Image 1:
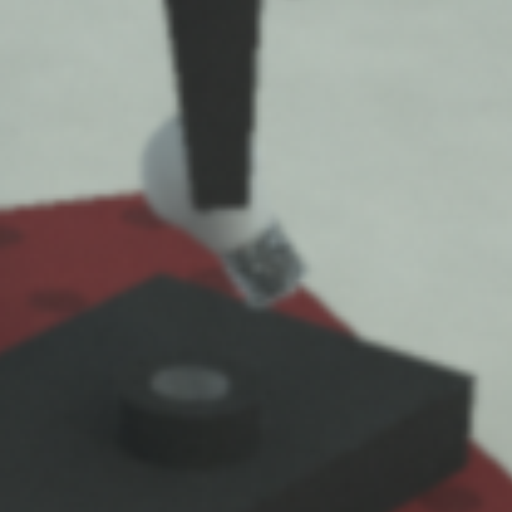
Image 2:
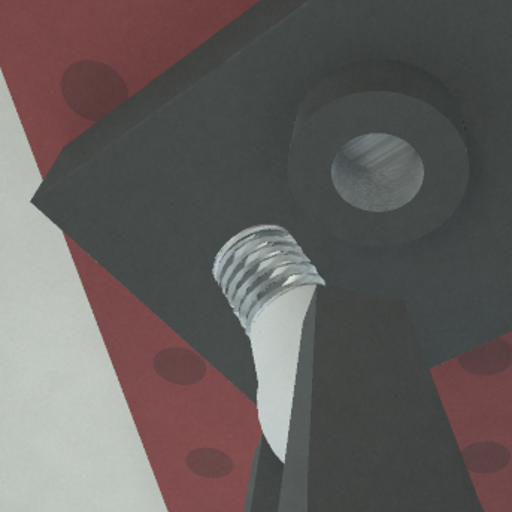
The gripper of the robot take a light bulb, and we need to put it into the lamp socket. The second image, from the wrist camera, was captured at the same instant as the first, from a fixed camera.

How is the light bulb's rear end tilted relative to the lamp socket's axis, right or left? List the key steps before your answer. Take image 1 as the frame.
Leading end at (279, 287)
30 mm back along its center line: (185, 146)
If it were straight, that would be at (290, 122)
The difference has a component of 103.6 px left
At about 6.04 px/mm, that's 103.6 / 6.04 = 17.2 mm
Its rear end leans asin(17.2 / 30) = 35° that way, so its leading end points right
Final answer: left

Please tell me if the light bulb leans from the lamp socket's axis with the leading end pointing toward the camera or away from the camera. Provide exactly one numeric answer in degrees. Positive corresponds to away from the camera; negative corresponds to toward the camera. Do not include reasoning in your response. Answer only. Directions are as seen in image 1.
-1

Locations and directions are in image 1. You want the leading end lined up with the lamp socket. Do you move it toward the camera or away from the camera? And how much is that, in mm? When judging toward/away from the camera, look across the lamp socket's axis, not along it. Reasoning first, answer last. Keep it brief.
Image 1: leading end at (279, 287), lamp socket at (190, 383)
Image 2: leading end at (251, 254), lamp socket at (377, 173)
Let g be the gap along the axis, d the offset away from image 1's camera, and s the offset to the right in image 1
s ≈ 14.1 mm
In image 1 it looks 17.1 mm out along the axis: 0.91 g + 0.42 d = 17.1
In image 2 it looks 11.2 mm out along the axis: 0.53 g + 0.8 d - 0.28 s = 11.2
Solving: g = 14.5 mm, d = 9.3 mm
Final answer: 9.3 mm toward
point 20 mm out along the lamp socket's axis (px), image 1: (196, 275)
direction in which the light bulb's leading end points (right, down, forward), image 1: [0.54, 0.75, 0.38]
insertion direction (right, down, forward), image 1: [-0.04, 0.88, 0.48]
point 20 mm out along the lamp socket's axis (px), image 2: (374, 259)
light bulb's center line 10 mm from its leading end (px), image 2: (286, 307)
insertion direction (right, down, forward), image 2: [0.07, -0.62, 0.78]
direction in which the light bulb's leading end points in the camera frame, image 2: [-0.48, -0.68, 0.55]
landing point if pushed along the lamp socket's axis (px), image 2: (265, 194)
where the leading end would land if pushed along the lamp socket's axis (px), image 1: (274, 365)

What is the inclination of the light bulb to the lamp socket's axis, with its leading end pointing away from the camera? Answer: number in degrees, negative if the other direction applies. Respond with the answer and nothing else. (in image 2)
-9

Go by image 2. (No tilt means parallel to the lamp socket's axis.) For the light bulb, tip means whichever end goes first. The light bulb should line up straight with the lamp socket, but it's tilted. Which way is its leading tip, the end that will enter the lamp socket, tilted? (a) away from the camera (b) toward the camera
b
